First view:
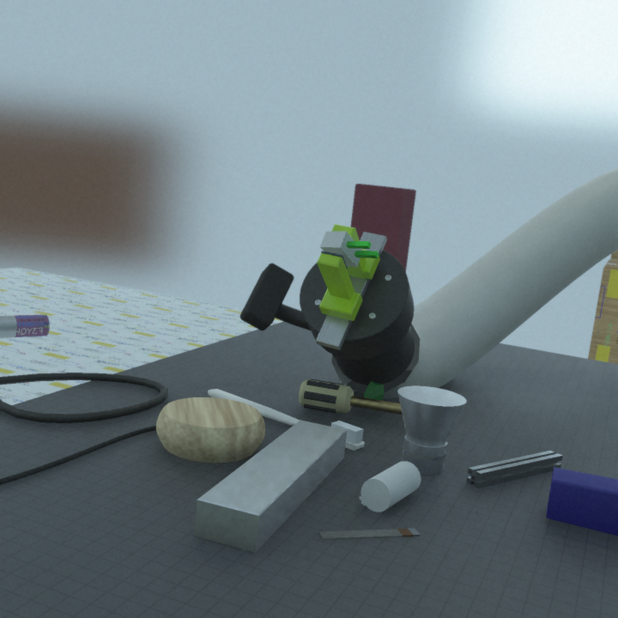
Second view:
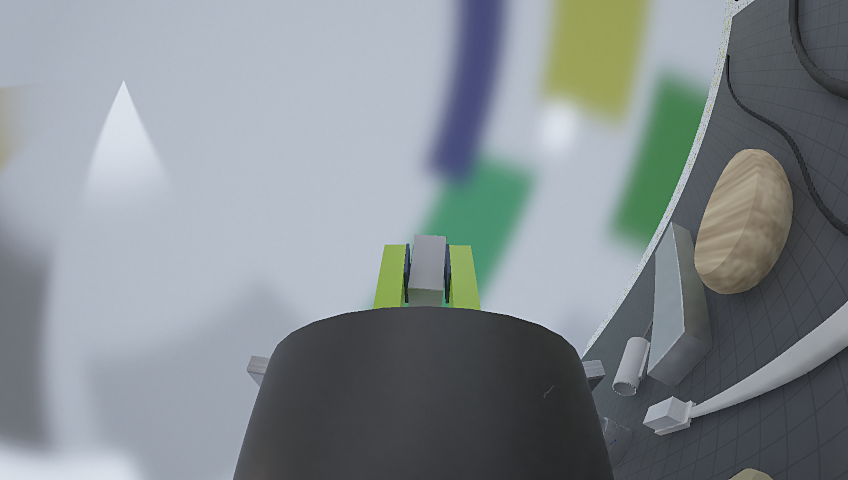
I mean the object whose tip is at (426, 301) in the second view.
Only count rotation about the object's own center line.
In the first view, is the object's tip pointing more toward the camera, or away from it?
toward
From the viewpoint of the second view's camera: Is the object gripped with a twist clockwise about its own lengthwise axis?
yes
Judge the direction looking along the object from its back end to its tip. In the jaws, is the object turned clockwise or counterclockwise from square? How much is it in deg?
clockwise, 4°
